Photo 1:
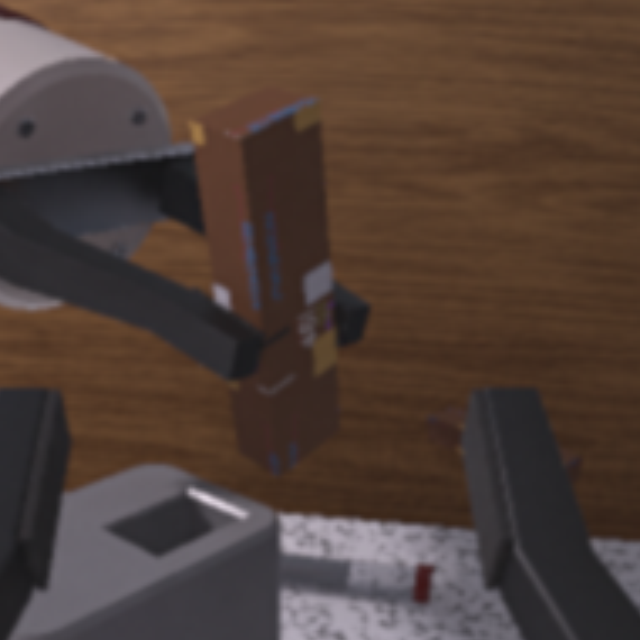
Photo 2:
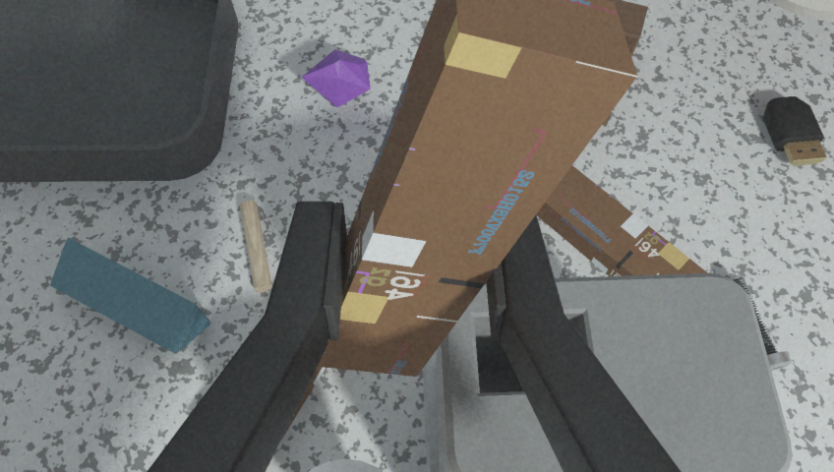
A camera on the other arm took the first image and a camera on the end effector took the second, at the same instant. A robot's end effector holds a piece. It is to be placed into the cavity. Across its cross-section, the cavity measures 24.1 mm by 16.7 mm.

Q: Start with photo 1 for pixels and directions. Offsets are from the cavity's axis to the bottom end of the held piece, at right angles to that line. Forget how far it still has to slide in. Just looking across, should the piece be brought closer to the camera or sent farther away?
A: closer
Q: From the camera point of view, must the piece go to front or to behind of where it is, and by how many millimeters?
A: To front, 24 mm
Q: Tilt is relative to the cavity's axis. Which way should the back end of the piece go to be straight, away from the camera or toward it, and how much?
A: Away from the camera, 19 degrees.
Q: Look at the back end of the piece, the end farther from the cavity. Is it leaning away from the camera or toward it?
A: Toward it
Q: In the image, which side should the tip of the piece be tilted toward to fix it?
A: Left
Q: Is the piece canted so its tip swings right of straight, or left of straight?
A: Right
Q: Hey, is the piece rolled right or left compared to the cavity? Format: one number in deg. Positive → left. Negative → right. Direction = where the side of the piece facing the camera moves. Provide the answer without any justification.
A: 2
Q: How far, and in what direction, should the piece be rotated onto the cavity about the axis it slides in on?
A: 2 degrees counterclockwise
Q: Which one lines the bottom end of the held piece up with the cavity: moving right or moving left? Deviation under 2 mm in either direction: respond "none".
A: left
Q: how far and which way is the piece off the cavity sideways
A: 25 mm right
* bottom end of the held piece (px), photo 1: (289, 441)
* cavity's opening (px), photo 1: (175, 521)
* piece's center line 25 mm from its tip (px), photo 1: (281, 353)
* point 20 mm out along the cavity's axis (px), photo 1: (171, 432)
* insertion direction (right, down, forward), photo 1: [0.00, 0.92, 0.39]
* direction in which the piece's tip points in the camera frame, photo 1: [0.09, 0.74, 0.66]
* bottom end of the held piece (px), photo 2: (367, 342)
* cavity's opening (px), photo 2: (533, 351)
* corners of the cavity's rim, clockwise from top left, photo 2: (474, 315), (584, 312), (595, 388), (480, 392)
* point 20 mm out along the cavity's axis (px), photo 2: (550, 320)
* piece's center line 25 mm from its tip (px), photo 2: (401, 279)
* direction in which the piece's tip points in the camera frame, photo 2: [-0.29, 0.56, 0.77]
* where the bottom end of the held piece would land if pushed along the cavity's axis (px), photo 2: (370, 352)
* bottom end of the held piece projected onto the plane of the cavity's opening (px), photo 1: (289, 471)
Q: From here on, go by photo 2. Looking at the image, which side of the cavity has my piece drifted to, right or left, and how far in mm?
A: Left, 34 mm
